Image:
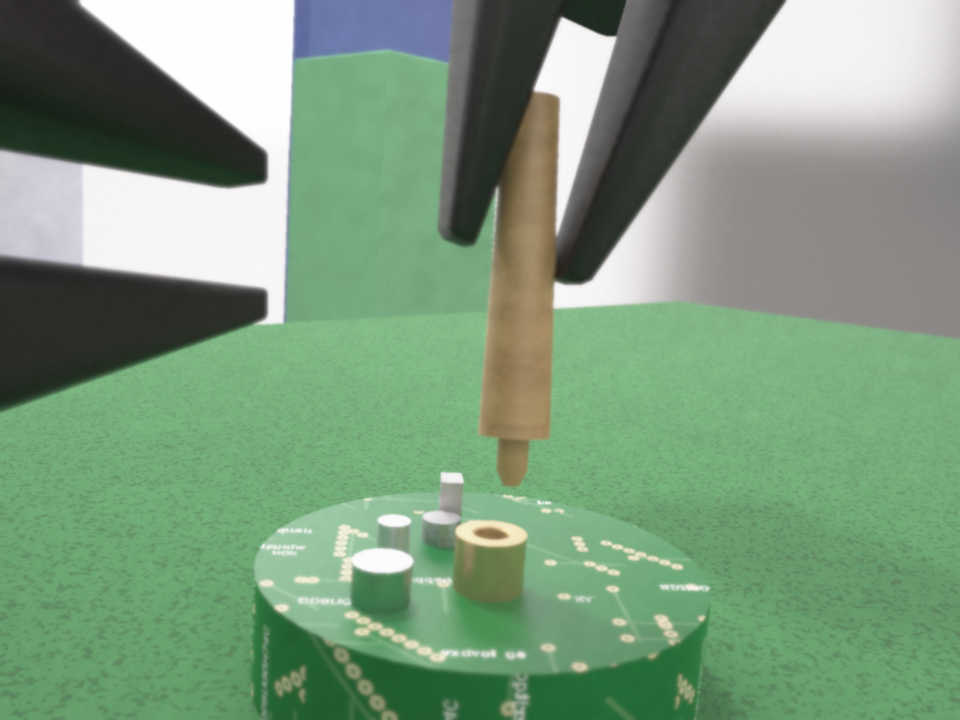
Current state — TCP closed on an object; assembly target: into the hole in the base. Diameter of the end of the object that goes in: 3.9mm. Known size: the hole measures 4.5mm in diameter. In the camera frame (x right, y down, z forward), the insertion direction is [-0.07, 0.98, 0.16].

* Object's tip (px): (511, 485)
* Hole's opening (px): (491, 533)
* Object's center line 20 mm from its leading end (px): (520, 325)
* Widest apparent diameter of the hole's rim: 35 px
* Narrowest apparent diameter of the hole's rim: 12 px
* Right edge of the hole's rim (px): (509, 534)
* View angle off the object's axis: 81°
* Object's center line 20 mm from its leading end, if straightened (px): (522, 326)
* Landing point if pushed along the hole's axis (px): (507, 535)

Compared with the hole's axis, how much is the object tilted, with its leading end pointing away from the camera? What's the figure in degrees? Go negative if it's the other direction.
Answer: -8

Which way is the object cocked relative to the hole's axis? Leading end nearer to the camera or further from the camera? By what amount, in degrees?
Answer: Nearer, 8°

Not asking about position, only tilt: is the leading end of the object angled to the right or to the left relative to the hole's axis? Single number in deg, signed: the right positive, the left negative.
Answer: +1

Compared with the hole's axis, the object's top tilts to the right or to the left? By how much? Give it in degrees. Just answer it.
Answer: Left, 1°
